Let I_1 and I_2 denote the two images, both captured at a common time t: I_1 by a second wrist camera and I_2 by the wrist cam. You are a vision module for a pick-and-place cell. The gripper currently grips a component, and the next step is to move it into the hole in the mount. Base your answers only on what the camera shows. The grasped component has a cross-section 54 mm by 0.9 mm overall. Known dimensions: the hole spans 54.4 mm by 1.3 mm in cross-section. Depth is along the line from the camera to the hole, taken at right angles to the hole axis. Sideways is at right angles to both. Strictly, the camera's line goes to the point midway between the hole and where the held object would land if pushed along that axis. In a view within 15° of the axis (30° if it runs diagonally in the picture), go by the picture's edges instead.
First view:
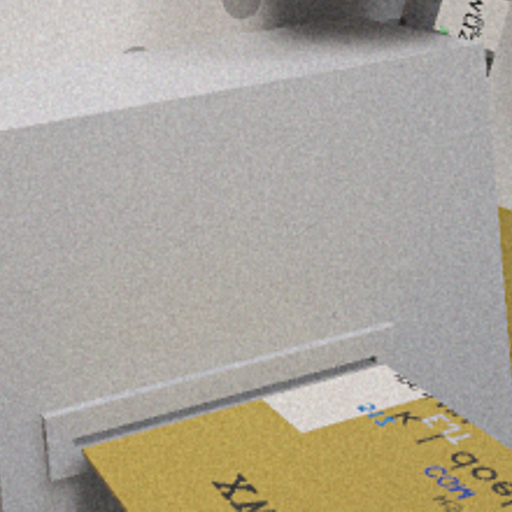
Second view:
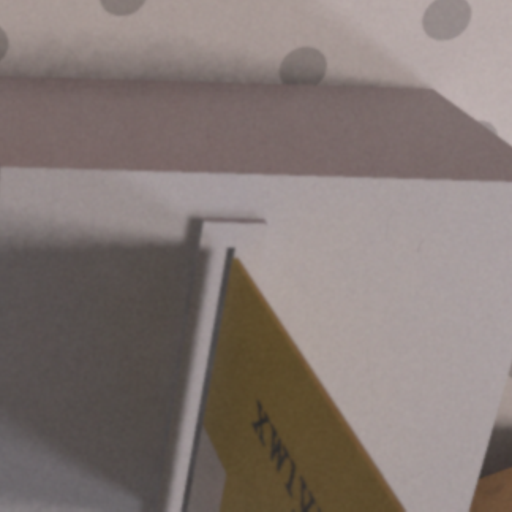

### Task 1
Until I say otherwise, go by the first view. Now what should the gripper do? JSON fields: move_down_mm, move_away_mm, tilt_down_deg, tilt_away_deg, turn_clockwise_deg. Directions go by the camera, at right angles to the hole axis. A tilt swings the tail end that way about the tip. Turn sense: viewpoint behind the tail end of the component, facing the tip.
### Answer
{"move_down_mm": 0.0, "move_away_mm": -0.2, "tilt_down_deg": 0, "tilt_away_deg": 0, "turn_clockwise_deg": 0}
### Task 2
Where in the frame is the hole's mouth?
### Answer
(231, 399)
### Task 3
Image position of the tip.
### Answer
(239, 406)
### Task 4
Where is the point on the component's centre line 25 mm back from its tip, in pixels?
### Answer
(332, 491)
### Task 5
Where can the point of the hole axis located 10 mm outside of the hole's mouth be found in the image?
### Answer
(264, 429)
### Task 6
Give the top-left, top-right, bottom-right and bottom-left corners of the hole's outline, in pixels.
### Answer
(79, 437), (370, 357), (371, 365), (80, 445)
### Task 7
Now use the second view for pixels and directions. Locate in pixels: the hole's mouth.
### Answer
(205, 394)
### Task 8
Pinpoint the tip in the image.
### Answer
(208, 403)
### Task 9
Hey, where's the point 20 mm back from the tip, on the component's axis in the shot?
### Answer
(253, 494)
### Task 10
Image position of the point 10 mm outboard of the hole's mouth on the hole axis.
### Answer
(226, 435)
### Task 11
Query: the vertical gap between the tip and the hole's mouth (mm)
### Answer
2.2 mm
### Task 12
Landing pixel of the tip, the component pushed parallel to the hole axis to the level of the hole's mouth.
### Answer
(204, 394)
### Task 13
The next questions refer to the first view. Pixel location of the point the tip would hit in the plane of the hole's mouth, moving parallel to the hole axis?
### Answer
(232, 400)
